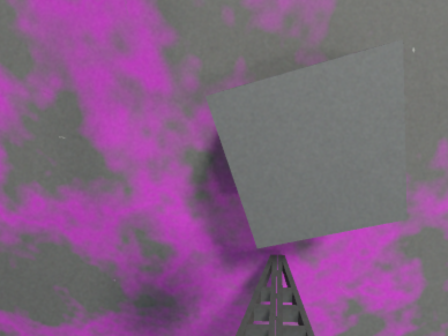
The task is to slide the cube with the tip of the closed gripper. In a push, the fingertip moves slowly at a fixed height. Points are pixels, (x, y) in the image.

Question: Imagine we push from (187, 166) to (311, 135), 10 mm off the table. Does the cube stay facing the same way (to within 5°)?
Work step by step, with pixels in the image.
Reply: In the image, it goes mostly right.
The center of mass is at (308, 143). Projected to the push's height, it's at (305, 136).
The push's line passes through the center of mass.
Pushing right, through the center of mass, slides it with almost no turn.
Answer: Yes.
